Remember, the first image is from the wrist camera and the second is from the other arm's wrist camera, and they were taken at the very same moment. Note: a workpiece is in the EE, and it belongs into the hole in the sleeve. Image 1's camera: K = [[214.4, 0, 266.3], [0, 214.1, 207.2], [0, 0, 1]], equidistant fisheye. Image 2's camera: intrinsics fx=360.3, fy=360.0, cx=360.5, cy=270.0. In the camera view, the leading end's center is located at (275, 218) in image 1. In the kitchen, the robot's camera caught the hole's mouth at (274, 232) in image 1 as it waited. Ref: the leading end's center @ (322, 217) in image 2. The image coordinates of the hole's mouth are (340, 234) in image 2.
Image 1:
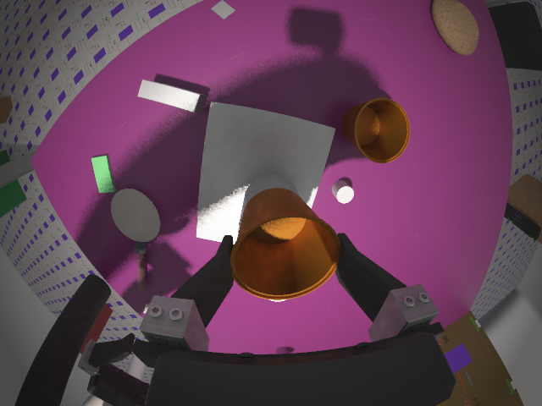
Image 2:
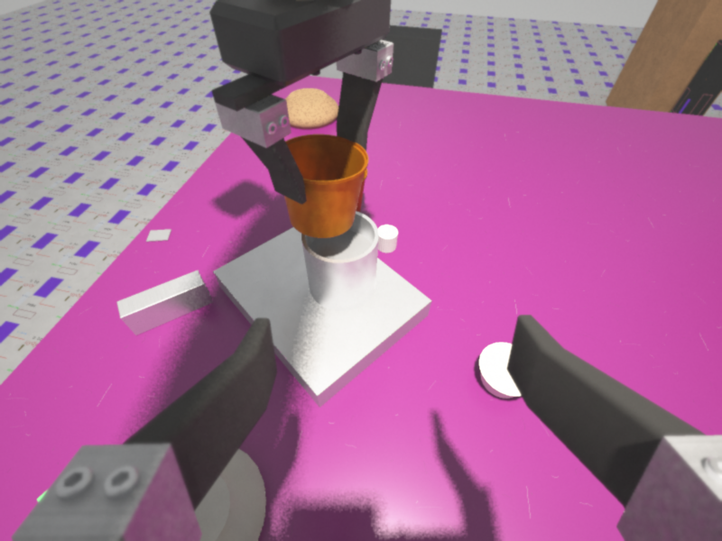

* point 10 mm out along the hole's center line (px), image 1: (274, 239)
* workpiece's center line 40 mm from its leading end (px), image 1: (284, 253)
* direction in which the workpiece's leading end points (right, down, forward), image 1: [-0.10, -0.46, 0.88]
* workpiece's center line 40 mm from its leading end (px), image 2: (321, 168)
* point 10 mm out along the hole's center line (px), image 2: (339, 224)
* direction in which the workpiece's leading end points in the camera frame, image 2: [-0.07, 0.69, 0.72]
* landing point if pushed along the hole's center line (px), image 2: (322, 224)
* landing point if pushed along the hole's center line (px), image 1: (274, 213)
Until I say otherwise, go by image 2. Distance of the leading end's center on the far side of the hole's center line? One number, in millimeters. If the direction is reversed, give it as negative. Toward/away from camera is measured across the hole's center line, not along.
+11.4
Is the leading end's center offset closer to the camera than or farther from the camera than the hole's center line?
farther
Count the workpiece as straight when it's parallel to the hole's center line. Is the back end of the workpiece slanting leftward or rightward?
It slants rightward.
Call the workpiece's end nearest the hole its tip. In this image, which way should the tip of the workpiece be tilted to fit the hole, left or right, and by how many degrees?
Right, 4 degrees
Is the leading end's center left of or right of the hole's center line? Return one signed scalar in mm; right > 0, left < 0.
-12.3
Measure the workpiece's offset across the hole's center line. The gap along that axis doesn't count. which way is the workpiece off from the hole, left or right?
left
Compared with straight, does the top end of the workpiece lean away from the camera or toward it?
away
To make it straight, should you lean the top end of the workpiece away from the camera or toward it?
toward
